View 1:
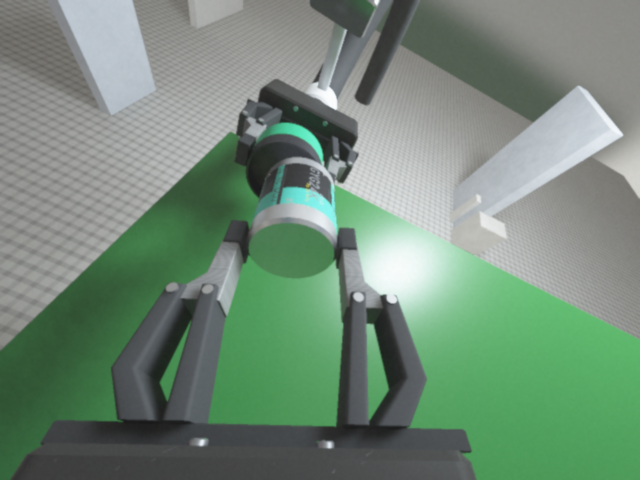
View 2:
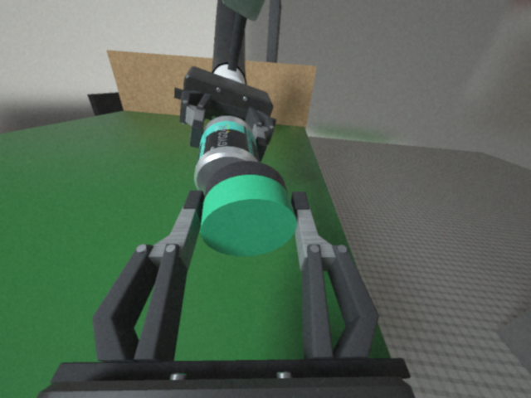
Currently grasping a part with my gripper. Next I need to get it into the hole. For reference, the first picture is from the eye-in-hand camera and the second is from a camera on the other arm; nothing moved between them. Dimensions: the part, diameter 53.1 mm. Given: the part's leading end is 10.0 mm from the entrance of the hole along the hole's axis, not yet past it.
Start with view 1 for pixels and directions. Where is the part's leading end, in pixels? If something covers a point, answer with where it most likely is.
(299, 188)
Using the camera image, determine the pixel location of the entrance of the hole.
(284, 179)
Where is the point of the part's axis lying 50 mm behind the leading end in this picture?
(294, 233)
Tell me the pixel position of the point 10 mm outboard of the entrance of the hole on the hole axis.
(282, 186)
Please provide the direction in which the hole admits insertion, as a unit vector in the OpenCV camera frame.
[0.01, -0.72, 0.69]
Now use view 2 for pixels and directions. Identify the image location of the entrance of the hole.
(246, 194)
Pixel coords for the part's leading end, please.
(229, 183)
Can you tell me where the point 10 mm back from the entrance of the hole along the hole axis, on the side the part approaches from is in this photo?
(245, 185)
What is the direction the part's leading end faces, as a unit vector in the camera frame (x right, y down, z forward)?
[0.14, 0.70, -0.70]
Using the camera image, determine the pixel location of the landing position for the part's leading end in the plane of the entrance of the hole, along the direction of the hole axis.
(229, 191)
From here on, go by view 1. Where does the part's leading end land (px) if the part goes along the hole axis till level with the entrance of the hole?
(300, 181)
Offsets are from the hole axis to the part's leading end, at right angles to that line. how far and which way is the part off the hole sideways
13.1 mm right
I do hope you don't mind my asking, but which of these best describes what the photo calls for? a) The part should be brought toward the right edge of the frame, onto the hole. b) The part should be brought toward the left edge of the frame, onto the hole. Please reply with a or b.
b
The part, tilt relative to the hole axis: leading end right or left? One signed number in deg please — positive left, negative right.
0.0
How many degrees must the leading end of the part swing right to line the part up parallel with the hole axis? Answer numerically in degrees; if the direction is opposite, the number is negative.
0.0
